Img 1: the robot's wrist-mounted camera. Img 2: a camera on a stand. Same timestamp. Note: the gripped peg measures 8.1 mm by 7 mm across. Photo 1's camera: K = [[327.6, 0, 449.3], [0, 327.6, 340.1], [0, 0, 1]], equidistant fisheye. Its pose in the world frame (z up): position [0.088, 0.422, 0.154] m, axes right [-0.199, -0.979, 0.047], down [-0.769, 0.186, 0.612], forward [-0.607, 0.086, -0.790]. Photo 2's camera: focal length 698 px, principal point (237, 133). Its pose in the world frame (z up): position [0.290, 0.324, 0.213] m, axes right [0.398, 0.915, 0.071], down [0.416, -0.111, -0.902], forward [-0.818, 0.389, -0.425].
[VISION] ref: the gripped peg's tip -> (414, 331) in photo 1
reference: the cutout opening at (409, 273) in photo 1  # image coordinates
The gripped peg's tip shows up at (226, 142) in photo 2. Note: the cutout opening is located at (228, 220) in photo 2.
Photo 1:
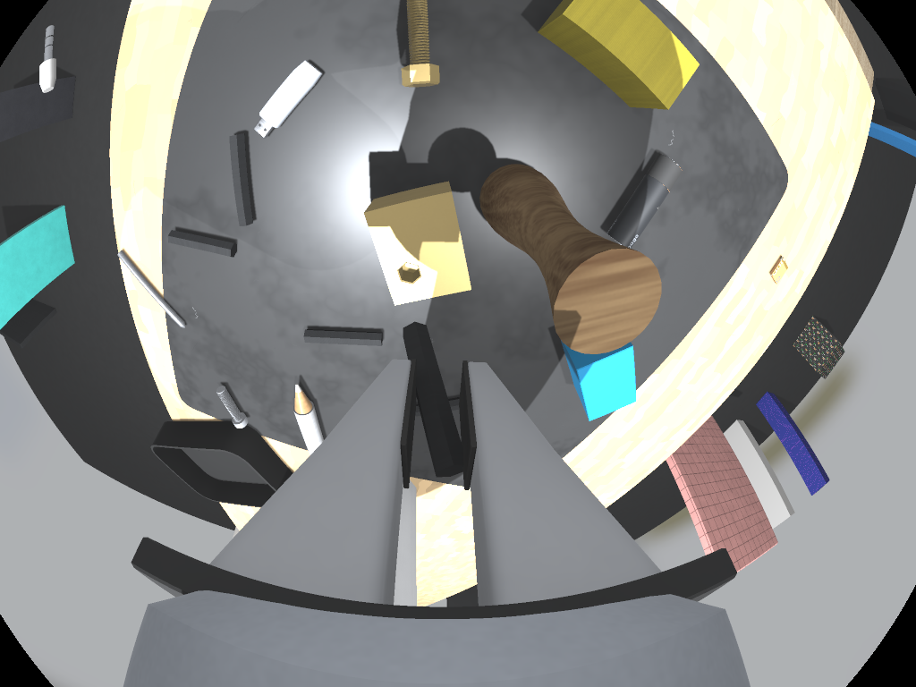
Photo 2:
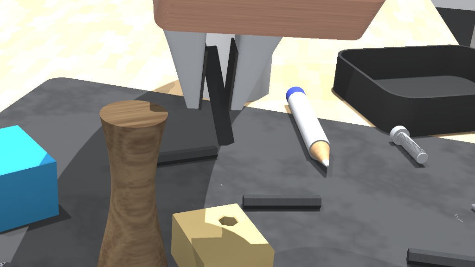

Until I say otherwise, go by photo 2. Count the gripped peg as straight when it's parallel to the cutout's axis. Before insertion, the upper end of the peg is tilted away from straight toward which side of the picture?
Left
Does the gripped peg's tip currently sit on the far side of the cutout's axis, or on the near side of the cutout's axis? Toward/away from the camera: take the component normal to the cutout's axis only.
Near side
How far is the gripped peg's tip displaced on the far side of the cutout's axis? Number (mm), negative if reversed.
-2.3
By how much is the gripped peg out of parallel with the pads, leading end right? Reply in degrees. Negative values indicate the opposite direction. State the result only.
14
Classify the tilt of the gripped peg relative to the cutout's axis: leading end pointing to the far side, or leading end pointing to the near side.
Near side
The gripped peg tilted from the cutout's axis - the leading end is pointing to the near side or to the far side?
Near side
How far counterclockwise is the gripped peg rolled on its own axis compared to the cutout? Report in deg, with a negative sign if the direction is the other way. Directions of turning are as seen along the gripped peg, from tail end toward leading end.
-15
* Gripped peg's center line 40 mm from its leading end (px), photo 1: (447, 456)
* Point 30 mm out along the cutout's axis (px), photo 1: (404, 313)
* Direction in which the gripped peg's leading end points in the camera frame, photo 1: [-0.25, -0.73, 0.64]
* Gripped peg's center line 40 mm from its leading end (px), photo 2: (210, 56)
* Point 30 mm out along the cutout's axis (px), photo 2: (232, 165)
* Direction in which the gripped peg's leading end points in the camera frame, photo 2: [0.17, 0.94, 0.29]
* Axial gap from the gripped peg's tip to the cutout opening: 42.3 mm
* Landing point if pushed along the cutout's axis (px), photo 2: (220, 222)
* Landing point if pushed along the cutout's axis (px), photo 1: (419, 270)
